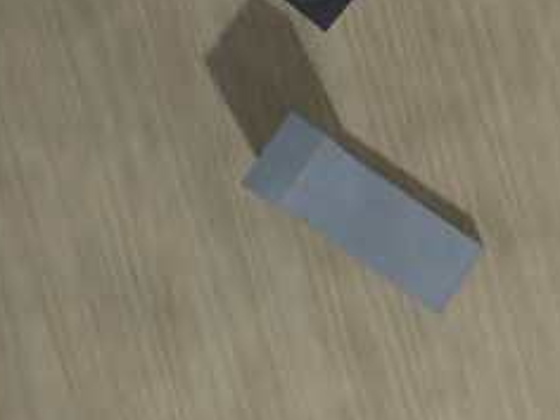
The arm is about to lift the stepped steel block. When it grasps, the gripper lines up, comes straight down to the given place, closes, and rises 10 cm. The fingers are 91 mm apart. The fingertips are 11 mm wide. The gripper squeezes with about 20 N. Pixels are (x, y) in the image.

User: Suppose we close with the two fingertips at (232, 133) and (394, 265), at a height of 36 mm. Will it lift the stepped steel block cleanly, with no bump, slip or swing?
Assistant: Yes.
